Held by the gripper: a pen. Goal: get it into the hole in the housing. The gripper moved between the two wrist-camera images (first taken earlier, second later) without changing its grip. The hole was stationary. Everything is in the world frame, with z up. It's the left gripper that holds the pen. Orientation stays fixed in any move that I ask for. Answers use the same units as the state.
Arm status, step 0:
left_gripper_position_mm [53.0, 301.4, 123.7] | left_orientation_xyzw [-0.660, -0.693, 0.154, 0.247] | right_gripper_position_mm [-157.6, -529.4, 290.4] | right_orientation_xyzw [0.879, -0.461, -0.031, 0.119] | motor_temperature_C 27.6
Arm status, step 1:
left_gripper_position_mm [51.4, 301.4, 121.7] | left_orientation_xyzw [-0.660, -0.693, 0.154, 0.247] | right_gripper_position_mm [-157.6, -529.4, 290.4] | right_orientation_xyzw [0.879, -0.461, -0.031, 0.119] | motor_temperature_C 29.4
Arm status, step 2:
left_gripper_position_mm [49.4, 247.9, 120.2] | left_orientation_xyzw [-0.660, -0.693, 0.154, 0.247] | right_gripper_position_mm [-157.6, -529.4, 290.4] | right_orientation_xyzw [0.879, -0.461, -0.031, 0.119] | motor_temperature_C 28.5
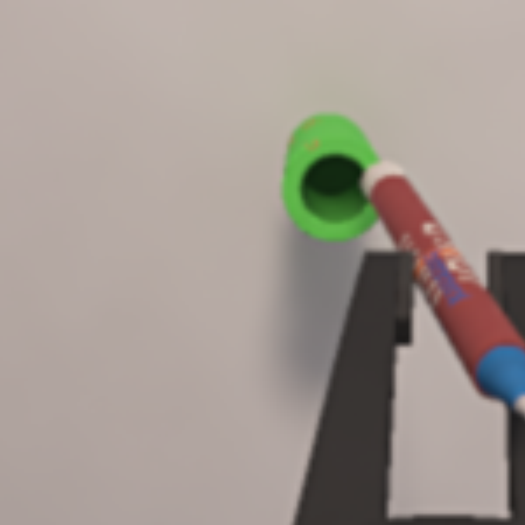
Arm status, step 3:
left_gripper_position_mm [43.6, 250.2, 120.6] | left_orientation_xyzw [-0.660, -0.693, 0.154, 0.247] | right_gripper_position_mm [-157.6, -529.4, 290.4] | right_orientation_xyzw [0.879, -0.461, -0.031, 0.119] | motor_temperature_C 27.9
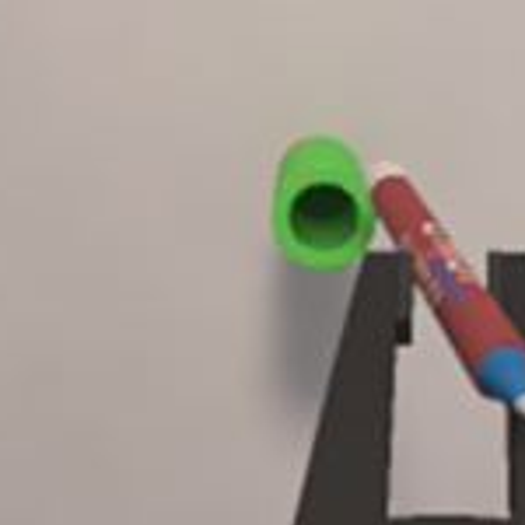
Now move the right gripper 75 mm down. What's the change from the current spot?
[0.0, 0.0, -75.0]

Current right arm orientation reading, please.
[0.879, -0.461, -0.031, 0.119]
